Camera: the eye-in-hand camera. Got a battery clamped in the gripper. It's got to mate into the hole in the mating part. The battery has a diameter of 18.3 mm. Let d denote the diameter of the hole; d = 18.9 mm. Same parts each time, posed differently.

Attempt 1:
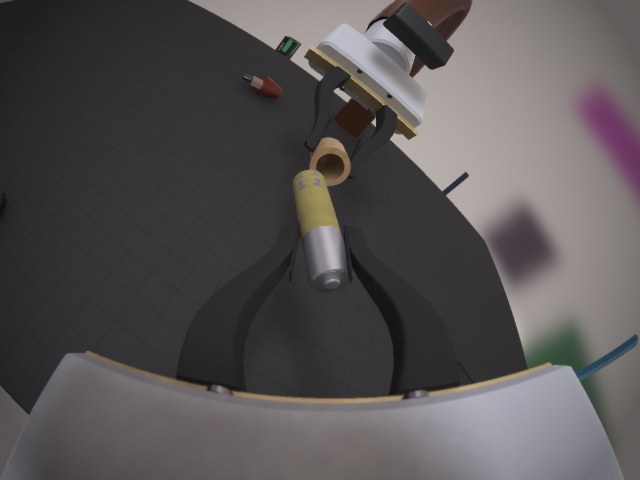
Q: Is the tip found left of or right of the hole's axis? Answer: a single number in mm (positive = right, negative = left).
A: -13.8

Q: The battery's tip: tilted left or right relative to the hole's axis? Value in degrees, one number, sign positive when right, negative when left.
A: -7.2

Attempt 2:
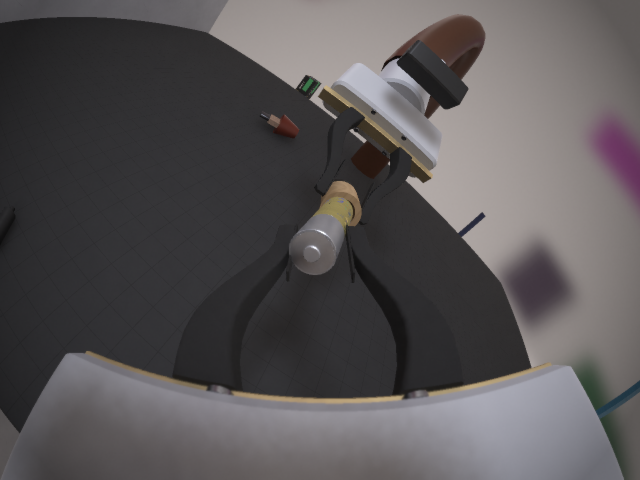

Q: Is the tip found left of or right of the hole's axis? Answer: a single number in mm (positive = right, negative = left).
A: -1.6

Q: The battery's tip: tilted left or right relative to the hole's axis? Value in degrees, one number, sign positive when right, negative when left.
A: 8.9

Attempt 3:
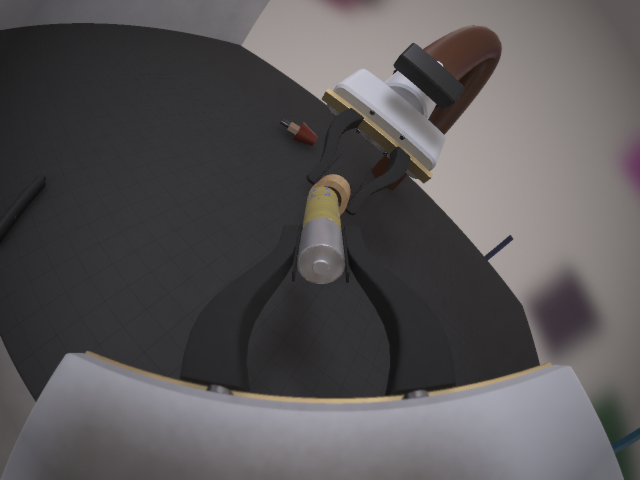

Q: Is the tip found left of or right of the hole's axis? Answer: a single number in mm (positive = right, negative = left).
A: 0.3

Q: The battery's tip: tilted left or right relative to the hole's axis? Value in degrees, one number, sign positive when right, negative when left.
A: -9.0

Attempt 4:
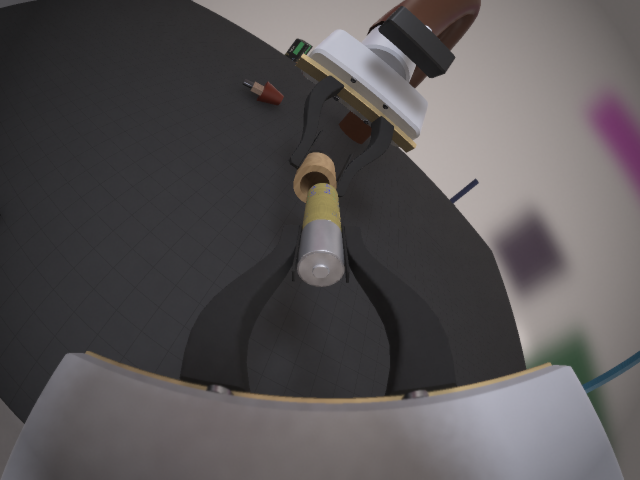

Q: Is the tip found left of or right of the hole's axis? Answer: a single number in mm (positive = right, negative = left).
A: 5.1

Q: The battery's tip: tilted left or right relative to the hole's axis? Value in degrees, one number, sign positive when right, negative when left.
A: 0.0

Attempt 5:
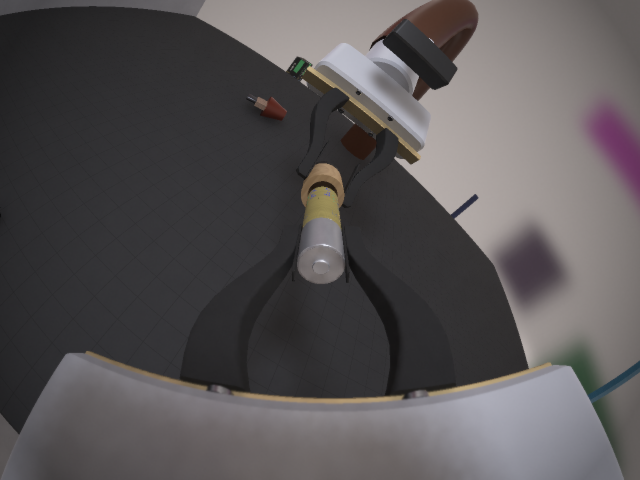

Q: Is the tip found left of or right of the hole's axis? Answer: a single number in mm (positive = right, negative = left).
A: 0.0

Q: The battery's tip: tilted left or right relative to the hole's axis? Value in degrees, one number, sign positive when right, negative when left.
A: 0.0

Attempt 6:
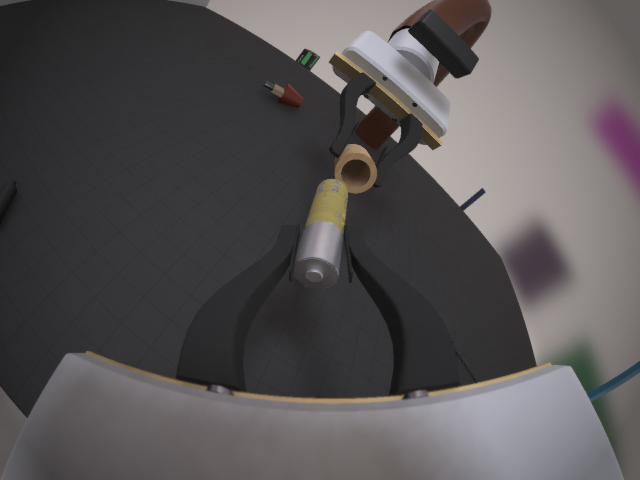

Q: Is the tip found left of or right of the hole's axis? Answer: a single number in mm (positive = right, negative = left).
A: -15.8

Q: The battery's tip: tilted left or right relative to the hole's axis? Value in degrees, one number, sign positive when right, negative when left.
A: 7.2

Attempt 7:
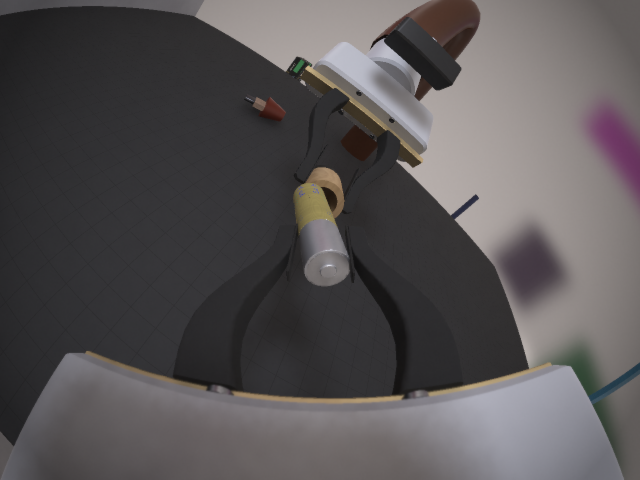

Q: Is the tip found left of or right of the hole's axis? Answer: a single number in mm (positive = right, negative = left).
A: -7.8

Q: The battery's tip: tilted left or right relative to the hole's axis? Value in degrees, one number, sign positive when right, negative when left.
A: -9.9
